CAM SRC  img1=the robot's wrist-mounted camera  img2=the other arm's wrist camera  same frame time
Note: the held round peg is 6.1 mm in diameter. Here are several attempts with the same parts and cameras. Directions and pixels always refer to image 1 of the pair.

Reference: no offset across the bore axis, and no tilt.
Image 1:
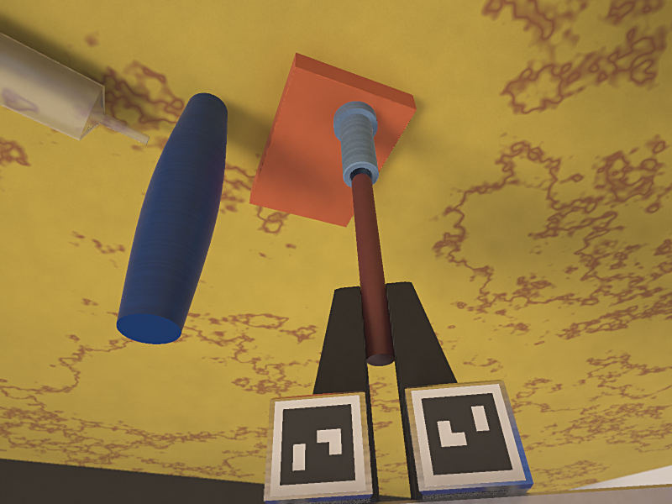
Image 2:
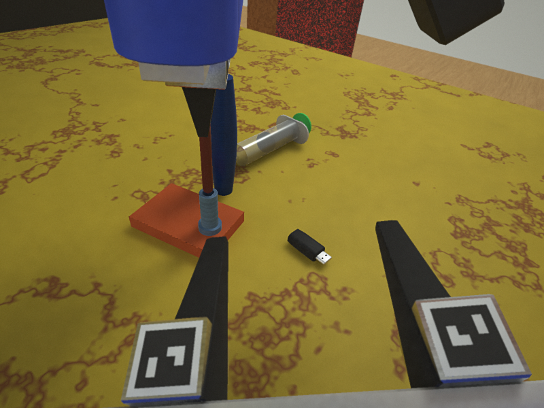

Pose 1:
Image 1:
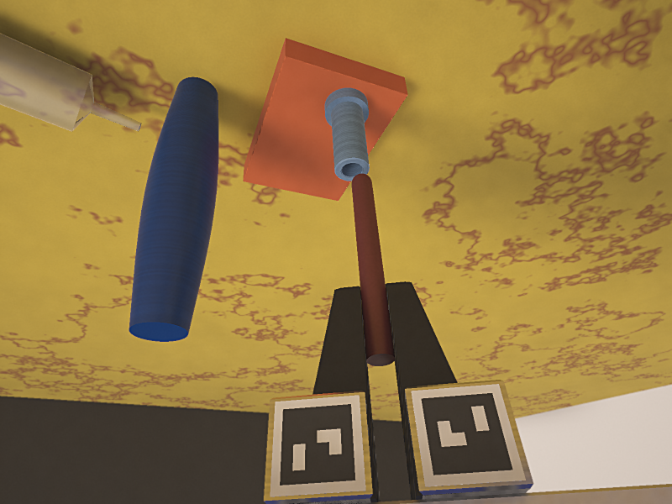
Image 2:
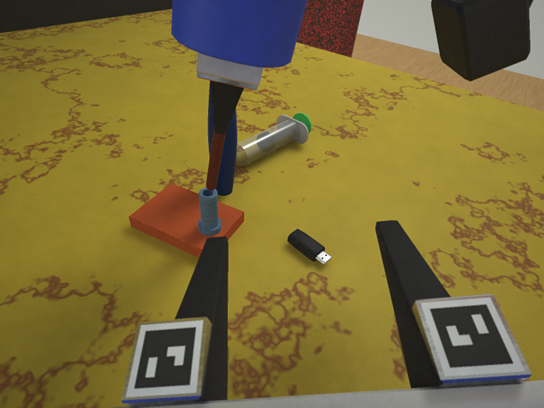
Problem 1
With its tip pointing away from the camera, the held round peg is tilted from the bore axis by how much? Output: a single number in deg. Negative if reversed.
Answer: 9
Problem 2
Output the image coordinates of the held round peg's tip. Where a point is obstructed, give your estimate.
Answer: [361, 177]
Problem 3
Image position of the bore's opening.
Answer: [352, 170]

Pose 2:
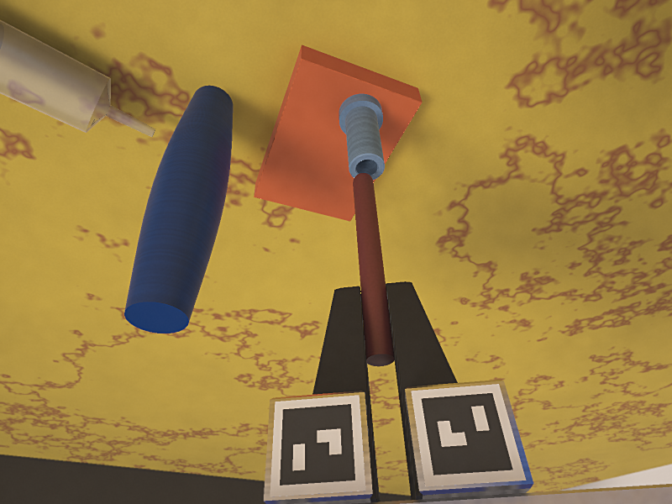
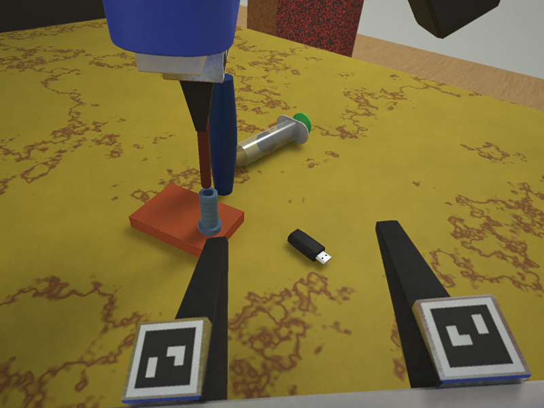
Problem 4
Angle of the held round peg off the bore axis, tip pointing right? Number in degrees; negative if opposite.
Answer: 0
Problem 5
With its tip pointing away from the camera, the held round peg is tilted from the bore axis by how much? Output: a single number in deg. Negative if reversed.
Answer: 0
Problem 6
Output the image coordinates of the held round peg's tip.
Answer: [362, 176]
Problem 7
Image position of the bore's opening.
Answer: [366, 168]

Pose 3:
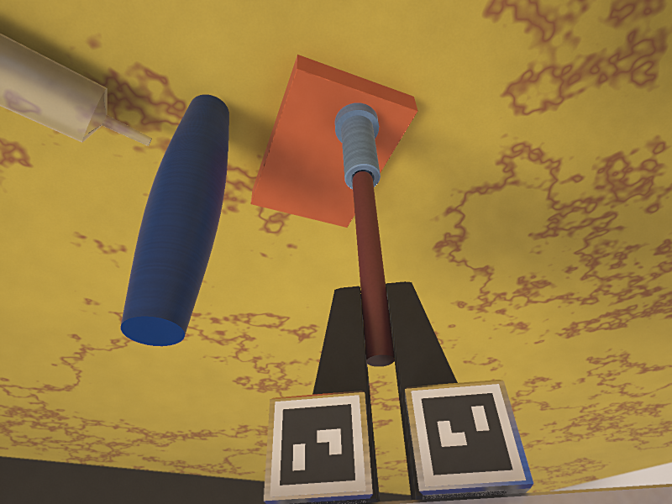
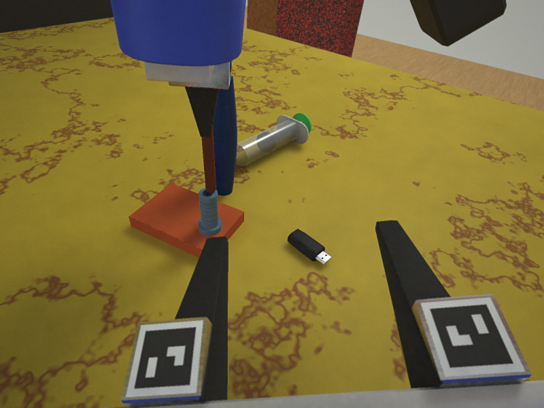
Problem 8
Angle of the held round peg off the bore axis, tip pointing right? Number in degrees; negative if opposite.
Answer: 0
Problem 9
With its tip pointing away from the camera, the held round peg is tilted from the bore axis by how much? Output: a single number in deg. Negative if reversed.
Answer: -1
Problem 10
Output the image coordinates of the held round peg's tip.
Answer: [361, 174]
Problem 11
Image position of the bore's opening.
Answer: [362, 178]

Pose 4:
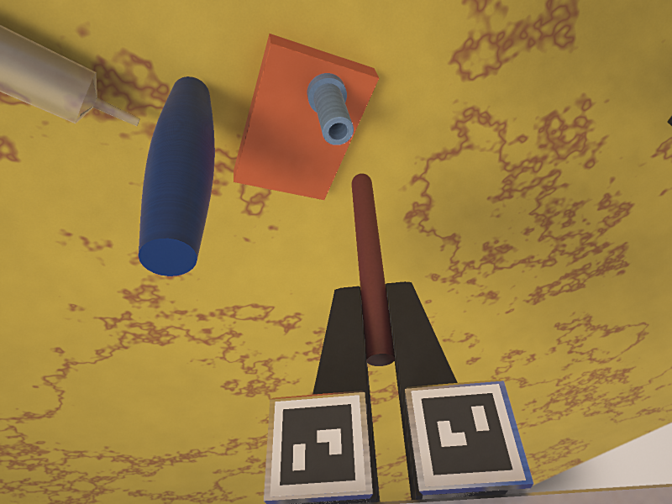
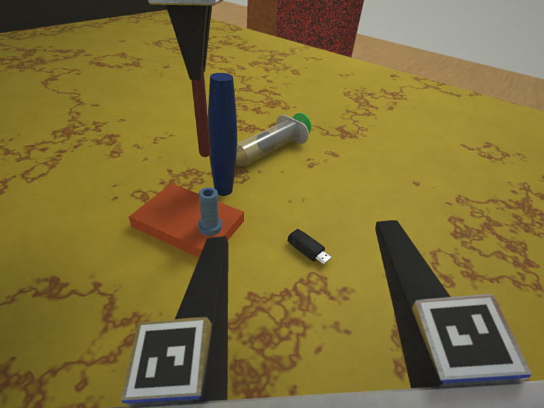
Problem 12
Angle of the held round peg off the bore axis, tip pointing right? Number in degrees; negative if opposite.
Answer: 8
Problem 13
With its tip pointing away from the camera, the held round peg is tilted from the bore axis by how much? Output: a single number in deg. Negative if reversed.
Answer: -2
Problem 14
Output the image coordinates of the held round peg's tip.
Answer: [361, 177]
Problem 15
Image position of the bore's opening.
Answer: [338, 131]
